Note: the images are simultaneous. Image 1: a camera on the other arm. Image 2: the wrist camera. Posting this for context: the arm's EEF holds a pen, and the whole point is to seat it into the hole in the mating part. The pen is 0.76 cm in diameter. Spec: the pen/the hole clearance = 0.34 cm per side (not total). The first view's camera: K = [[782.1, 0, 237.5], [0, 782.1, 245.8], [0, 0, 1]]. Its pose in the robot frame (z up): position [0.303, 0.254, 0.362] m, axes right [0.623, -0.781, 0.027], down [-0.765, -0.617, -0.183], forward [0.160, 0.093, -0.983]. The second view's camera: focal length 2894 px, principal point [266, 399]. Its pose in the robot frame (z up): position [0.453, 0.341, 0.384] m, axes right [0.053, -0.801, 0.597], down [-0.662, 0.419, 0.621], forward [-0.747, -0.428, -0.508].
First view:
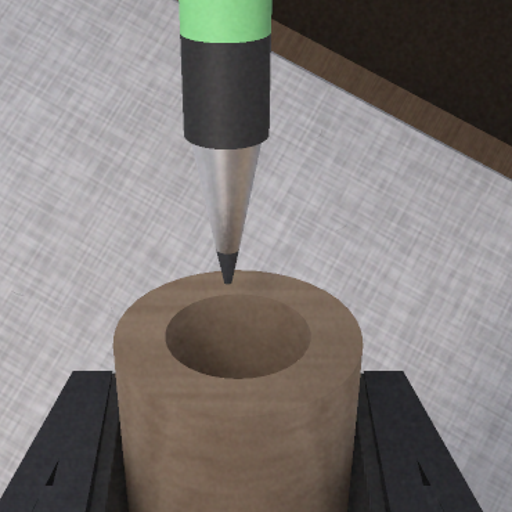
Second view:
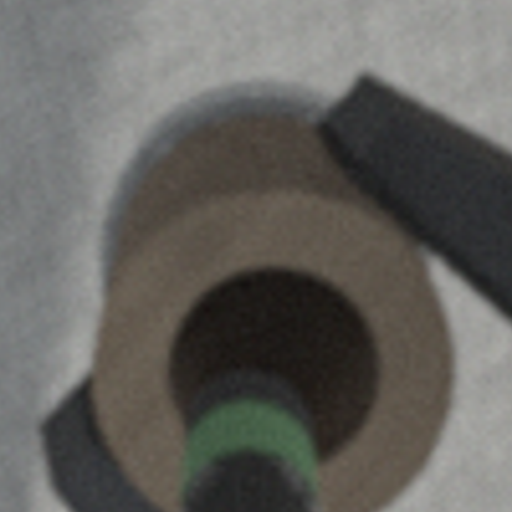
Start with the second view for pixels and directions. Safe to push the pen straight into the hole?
Yes. It's lined up and straight, so slide it straight in.
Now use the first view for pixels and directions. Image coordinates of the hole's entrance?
[238, 333]
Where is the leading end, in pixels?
[228, 282]
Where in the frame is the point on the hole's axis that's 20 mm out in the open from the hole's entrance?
[238, 143]
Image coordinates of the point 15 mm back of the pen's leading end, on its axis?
[226, 137]
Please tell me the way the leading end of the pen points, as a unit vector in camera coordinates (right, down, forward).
[0.00, 0.88, 0.48]
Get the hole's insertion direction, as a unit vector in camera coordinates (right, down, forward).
[0.00, 0.88, 0.48]
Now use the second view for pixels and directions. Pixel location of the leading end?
[246, 380]
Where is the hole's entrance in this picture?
[273, 371]
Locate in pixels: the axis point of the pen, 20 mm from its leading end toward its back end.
[247, 449]
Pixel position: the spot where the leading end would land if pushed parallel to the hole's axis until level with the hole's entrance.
[246, 366]
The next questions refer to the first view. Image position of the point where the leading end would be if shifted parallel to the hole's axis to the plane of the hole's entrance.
[228, 323]
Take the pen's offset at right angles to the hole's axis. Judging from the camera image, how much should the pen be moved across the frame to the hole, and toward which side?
1.0 mm toward the right
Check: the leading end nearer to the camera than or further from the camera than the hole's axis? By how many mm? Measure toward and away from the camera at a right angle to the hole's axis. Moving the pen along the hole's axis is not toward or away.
further, 1.6 mm
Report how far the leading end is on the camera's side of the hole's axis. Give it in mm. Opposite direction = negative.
-1.6
